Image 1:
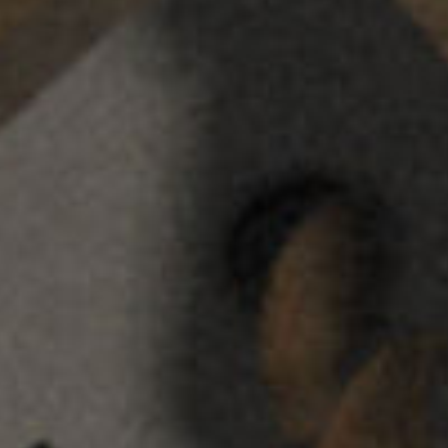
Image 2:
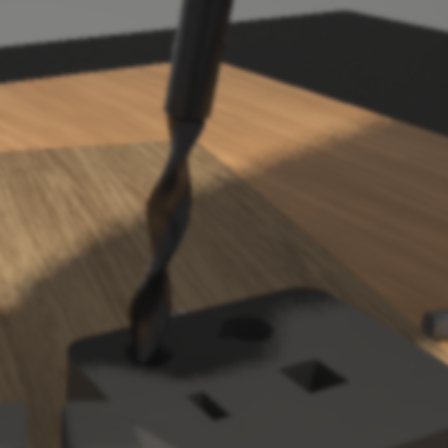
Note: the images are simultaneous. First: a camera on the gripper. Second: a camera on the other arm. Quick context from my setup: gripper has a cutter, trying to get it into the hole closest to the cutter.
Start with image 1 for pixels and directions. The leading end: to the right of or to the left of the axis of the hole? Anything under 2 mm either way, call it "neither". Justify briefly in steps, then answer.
Leading end at (310, 235), hole at (308, 263)
Gap along the axis ≈ 0.4 mm
Pushed straight in, it lands at (309, 234)
Its miss has a component of 0.4 px right
Scale that way ≈ 14.41 px/mm
Offset = 0.4 / 14.41 = 0.0 mm
Final answer: neither
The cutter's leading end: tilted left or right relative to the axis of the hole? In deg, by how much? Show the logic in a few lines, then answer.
Leading end at (310, 235)
30 mm back along its center line: (362, 381)
If it were straight, that would be at (346, 331)
The difference has a component of 17.7 px right
At about 16.64 px/mm, that's 17.7 / 16.64 = 1.1 mm
Its back end leans asin(1.1 / 30) = 2° that way, so its leading end points left
Final answer: left, 2°
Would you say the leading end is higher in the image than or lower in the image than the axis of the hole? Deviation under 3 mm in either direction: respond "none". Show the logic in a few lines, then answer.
Leading end at (310, 235), hole at (308, 263)
Gap along the axis ≈ 0.4 mm
Pushed straight in, it lands at (309, 234)
Its miss has a component of 28.9 px toward the top of the picture
Scale that way ≈ 14.36 px/mm
Offset = 28.9 / 14.36 = 2.0 mm
Final answer: none
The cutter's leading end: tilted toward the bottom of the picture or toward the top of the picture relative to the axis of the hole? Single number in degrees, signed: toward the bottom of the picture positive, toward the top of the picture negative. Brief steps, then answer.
Leading end at (310, 235)
30 mm back along its center line: (362, 381)
If it were straight, that would be at (346, 331)
The difference has a component of 50.4 px toward the bottom of the picture
At about 16.37 px/mm, that's 50.4 / 16.37 = 3.1 mm
Its back end leans asin(3.1 / 30) = 6° that way, so its leading end points toward the top of the picture
Final answer: -6
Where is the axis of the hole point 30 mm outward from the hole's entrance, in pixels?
(344, 363)
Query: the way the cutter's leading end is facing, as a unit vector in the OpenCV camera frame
[-0.04, -0.45, 0.89]
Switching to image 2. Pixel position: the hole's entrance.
(148, 353)
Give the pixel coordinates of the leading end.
(141, 351)
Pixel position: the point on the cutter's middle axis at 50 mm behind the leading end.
(174, 177)
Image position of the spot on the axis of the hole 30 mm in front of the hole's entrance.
(155, 253)
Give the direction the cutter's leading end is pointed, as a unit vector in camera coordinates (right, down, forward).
[-0.10, 0.87, 0.48]
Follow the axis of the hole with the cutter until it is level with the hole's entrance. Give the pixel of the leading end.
(141, 352)
